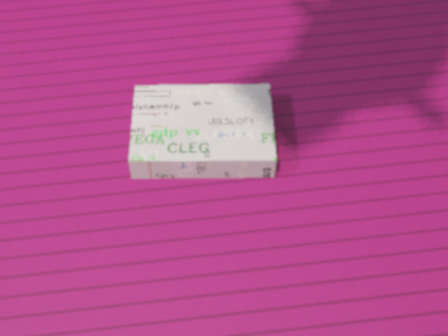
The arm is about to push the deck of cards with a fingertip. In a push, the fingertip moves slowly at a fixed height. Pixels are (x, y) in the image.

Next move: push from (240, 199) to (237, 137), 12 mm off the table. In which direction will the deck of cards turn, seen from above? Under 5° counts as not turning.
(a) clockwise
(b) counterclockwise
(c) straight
b
